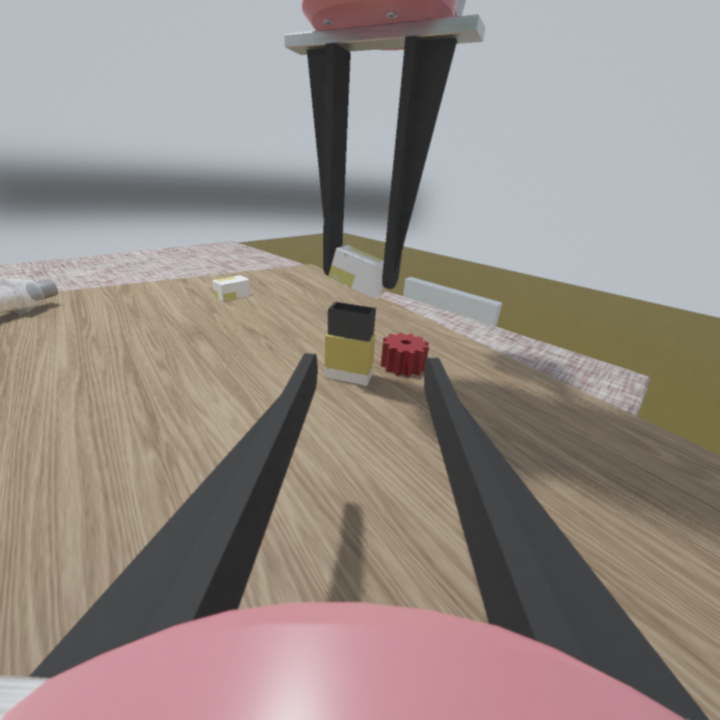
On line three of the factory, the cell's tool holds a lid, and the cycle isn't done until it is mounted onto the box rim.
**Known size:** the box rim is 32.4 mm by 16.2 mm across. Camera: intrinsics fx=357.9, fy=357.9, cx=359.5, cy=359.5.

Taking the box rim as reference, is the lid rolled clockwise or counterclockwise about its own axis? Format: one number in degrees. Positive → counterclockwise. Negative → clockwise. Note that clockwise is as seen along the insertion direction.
-4.8
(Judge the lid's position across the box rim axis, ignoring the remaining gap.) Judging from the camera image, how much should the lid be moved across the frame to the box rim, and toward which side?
2.3 mm toward the left
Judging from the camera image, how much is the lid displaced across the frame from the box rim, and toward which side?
2.3 mm toward the right
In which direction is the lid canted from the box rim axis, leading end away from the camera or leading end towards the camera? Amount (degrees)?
Away, 1.5°
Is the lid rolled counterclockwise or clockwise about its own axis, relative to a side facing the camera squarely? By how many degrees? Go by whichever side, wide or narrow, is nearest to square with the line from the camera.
Clockwise, 15.0°
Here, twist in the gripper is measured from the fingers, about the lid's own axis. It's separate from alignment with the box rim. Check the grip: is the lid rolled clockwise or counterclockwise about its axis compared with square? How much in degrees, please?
Counterclockwise, 8.8°
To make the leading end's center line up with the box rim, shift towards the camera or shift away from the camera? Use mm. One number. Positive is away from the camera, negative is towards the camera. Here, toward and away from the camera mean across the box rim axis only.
6.7
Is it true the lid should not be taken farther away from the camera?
No
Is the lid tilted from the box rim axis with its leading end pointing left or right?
Left
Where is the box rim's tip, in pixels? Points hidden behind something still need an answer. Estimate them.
[352, 308]
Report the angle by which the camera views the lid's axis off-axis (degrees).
72.2°
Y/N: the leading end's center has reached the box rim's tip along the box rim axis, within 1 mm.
No
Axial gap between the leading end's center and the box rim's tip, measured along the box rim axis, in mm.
19.1 mm
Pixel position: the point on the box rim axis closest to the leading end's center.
[353, 282]
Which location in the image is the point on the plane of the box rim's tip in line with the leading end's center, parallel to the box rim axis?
[355, 311]
